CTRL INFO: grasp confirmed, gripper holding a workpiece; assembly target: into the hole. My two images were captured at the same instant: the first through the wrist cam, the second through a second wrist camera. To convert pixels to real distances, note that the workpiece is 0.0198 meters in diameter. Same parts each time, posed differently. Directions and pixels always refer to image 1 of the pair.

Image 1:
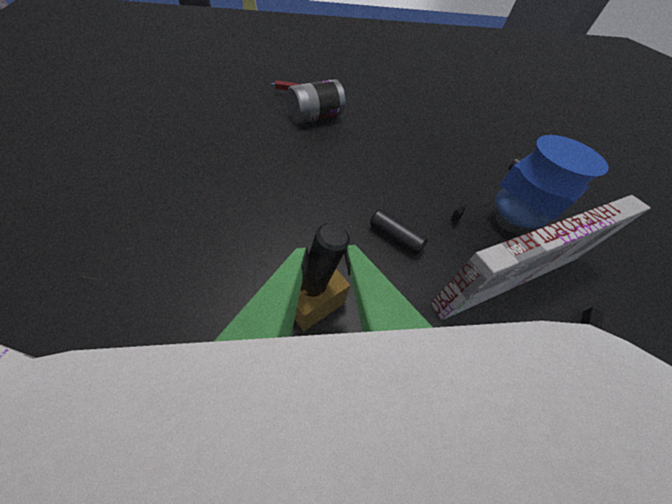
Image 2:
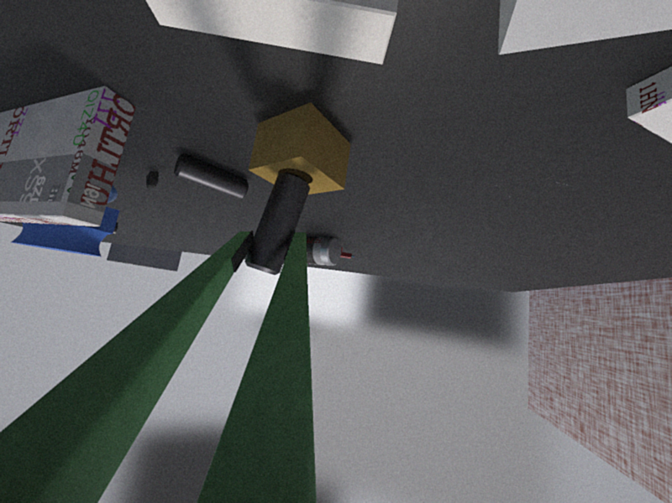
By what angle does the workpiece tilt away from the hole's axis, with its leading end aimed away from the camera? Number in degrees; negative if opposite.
-1

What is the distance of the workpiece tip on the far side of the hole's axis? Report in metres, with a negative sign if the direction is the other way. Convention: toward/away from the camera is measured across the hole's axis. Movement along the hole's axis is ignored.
0.000

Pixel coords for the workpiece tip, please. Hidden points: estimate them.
(313, 282)

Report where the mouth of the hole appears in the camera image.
(312, 284)

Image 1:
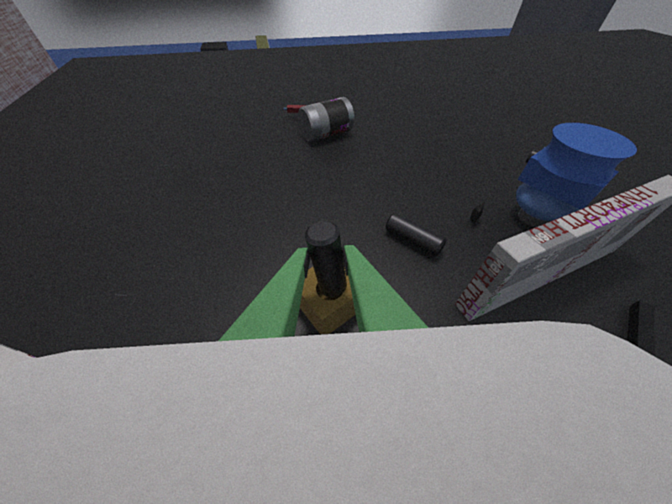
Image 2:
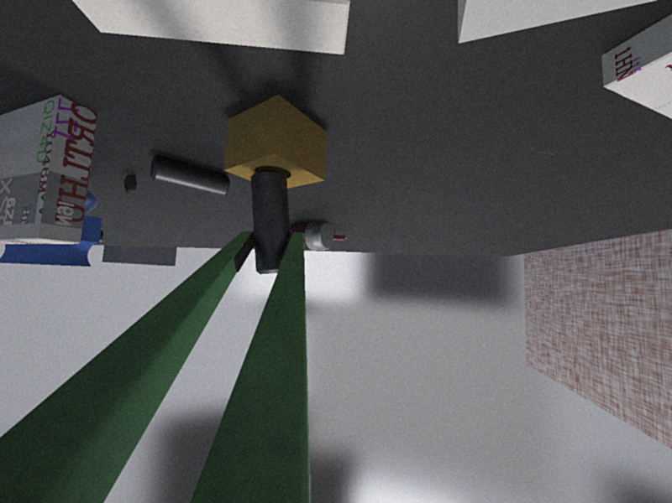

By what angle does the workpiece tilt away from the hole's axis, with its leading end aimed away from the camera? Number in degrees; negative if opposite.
-2

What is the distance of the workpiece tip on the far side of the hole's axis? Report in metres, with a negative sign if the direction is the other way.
0.000

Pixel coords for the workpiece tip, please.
(333, 287)

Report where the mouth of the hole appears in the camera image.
(330, 287)

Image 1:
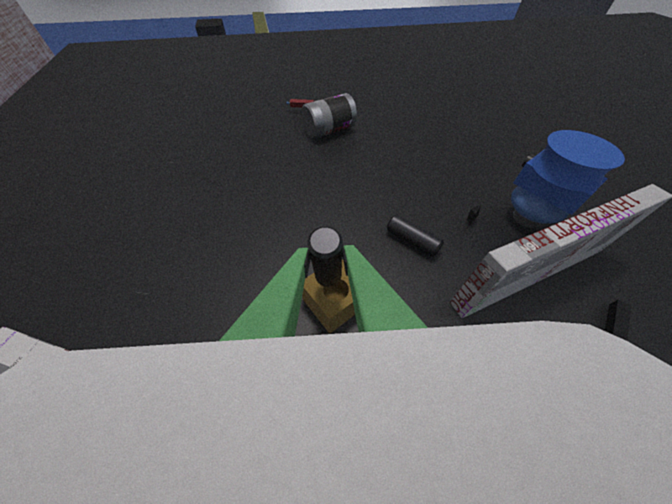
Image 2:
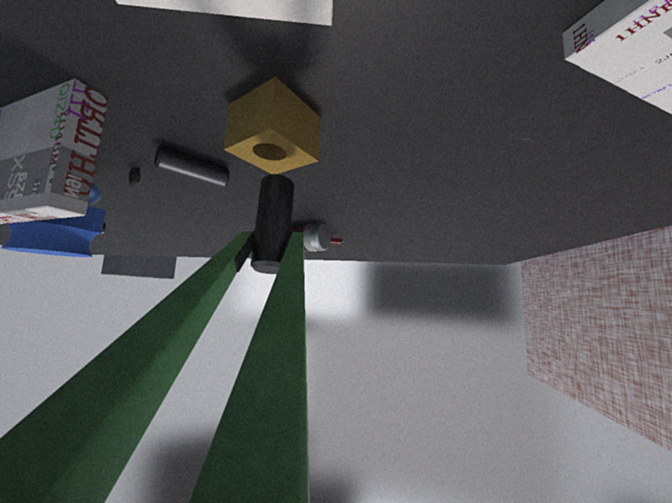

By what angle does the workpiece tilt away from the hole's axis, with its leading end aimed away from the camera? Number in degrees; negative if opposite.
+12

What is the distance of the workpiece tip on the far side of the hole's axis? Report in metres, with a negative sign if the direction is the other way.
+0.002

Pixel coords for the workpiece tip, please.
(328, 275)

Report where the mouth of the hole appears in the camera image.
(336, 289)
